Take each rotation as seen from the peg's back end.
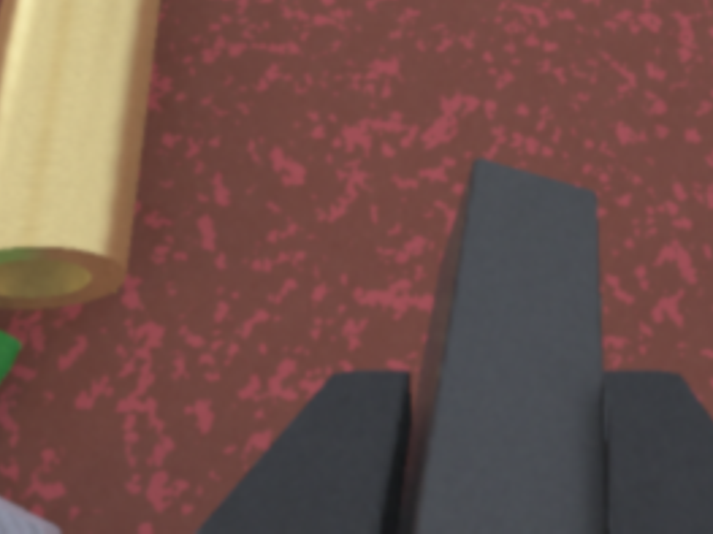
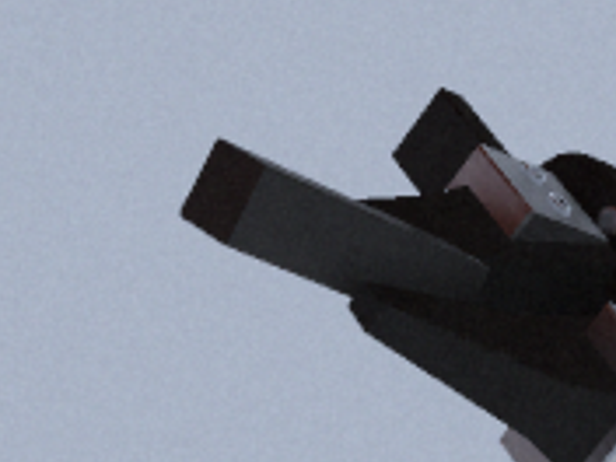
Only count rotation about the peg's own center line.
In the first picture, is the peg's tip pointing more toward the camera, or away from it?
away

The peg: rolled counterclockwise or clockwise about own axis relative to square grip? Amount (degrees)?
clockwise, 17°

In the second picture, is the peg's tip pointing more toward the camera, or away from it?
toward
